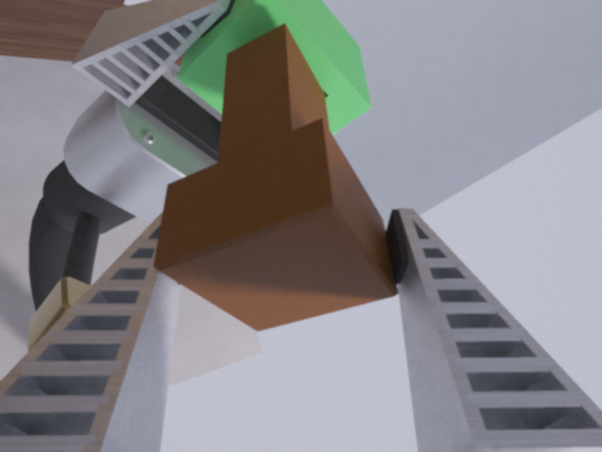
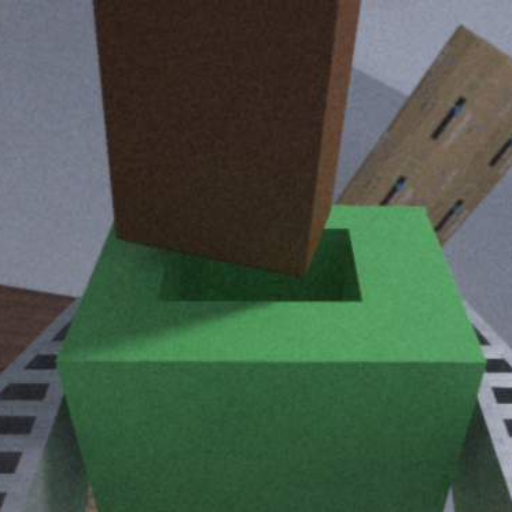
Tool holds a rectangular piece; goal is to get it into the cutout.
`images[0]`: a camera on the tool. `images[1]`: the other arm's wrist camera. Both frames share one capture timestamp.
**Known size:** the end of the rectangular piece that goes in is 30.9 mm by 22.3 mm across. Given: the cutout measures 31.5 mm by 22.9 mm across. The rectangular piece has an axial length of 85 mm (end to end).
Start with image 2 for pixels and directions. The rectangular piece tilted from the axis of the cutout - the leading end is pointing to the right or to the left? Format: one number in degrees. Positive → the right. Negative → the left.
-4
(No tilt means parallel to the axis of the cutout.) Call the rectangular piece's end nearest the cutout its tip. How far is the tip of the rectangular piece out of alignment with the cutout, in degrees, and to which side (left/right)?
4 degrees, left
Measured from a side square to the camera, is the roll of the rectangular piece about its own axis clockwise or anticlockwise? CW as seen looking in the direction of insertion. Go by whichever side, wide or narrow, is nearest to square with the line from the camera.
clockwise
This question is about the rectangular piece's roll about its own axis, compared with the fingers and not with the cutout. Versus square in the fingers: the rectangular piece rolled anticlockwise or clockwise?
anticlockwise
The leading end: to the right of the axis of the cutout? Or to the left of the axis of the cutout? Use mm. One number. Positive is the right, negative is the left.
-5.2
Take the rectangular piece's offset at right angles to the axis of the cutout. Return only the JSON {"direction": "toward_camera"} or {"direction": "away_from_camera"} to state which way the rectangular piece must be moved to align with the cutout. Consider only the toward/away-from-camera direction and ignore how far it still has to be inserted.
{"direction": "toward_camera"}
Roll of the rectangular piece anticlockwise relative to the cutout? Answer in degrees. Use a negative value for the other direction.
-14
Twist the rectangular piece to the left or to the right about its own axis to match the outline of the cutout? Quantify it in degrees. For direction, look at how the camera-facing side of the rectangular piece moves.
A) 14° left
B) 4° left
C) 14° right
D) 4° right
C
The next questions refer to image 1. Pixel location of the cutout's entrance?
(278, 86)
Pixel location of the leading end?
(278, 72)
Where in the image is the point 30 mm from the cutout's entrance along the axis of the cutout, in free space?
(277, 138)
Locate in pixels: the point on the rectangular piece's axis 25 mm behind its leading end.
(280, 119)
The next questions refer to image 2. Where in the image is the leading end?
(229, 229)
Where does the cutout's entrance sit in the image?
(261, 261)
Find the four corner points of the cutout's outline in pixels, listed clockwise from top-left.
(175, 226), (348, 228), (362, 302), (157, 300)
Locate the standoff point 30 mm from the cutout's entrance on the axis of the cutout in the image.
(260, 76)
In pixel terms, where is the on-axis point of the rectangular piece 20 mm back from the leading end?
(233, 114)
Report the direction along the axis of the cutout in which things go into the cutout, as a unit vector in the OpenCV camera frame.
[-0.02, 0.78, 0.62]
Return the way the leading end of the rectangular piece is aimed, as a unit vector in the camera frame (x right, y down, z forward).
[-0.09, 0.78, 0.62]
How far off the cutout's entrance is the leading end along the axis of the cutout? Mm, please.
3.1 mm
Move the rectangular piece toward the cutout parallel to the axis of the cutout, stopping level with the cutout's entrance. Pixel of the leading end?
(230, 245)
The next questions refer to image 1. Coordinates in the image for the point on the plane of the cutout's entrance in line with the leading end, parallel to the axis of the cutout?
(278, 67)
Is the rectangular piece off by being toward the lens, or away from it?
Toward the lens, 7.5 mm.
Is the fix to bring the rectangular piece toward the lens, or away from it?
Away from the lens, 7.5 mm.
